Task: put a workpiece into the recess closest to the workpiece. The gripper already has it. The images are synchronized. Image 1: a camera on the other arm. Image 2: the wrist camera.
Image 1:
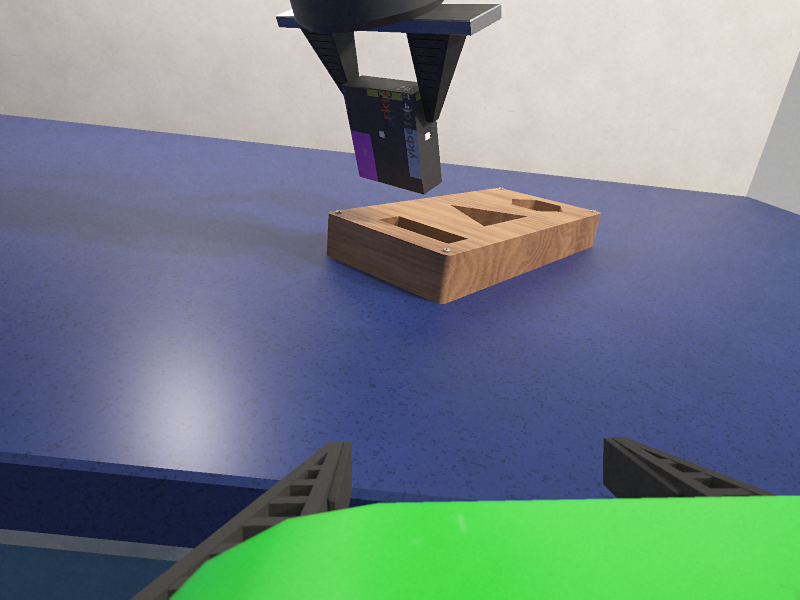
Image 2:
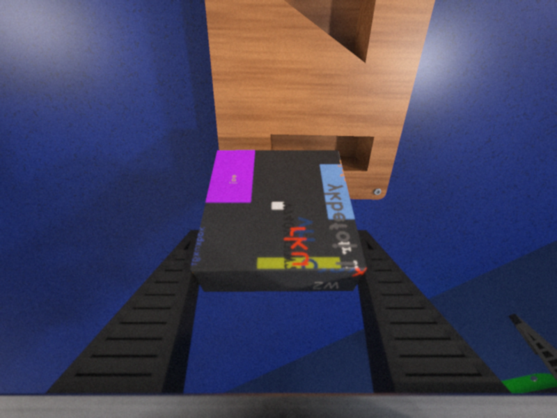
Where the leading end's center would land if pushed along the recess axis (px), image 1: [395, 219]
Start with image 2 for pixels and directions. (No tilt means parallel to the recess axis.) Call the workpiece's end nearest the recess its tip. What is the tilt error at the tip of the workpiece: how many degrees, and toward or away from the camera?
20° toward the camera
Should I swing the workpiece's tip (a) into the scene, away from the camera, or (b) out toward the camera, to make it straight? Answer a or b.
a
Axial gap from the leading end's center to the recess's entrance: 2.43 cm
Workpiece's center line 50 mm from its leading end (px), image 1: [387, 96]
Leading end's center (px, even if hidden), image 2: [277, 164]
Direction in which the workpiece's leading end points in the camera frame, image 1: [0.13, 0.77, 0.63]
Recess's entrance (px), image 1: [421, 228]
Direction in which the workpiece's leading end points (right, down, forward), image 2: [-0.01, -0.77, 0.63]
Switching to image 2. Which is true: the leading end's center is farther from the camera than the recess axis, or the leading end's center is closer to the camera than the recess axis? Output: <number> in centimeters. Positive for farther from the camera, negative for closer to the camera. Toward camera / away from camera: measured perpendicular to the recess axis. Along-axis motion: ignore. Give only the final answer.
-0.85
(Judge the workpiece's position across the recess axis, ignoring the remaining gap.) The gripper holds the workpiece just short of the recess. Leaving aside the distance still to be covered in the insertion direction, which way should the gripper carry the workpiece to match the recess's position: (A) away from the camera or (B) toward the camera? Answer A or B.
A
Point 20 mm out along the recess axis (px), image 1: [425, 195]
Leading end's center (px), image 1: [399, 179]
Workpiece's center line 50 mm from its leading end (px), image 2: [278, 263]
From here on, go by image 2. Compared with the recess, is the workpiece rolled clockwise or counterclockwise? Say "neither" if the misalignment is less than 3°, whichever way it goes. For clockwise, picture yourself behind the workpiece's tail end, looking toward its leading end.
neither
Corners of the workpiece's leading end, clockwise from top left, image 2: [219, 150], [336, 150], [330, 176], [224, 177]
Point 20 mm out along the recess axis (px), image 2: [326, 166]
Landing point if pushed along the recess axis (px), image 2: [277, 148]
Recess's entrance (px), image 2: [320, 153]
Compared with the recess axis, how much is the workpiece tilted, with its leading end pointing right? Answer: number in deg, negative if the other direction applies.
5
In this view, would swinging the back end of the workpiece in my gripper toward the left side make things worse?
Yes
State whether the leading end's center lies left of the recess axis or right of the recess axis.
Left
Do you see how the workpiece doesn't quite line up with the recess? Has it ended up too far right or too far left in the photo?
It's ended up too far left.
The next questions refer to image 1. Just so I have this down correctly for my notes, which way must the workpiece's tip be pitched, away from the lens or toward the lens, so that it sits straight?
Toward
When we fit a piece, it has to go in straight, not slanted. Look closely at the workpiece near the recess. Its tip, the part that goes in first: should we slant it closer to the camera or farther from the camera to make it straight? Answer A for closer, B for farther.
A
